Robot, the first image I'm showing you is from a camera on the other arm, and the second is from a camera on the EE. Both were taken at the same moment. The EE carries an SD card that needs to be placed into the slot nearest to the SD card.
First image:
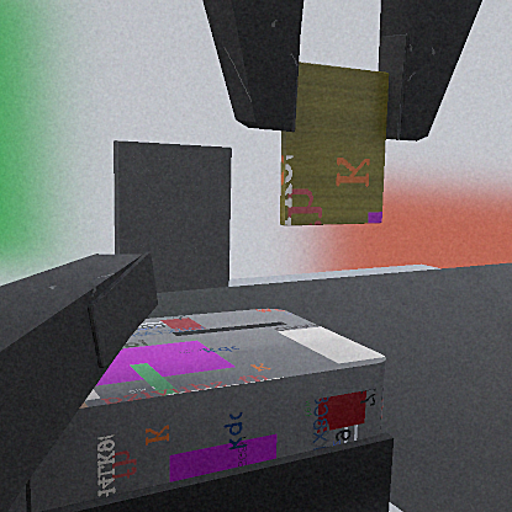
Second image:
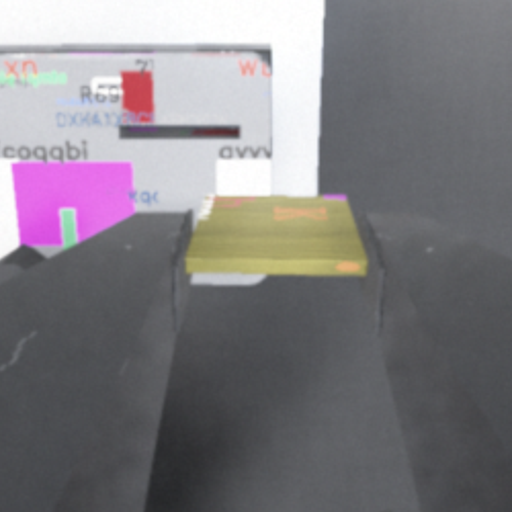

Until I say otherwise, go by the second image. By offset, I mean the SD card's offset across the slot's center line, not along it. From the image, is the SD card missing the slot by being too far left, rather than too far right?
No
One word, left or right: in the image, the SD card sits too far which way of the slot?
right
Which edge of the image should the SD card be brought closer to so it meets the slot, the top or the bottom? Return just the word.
top
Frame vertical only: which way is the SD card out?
Toward the bottom
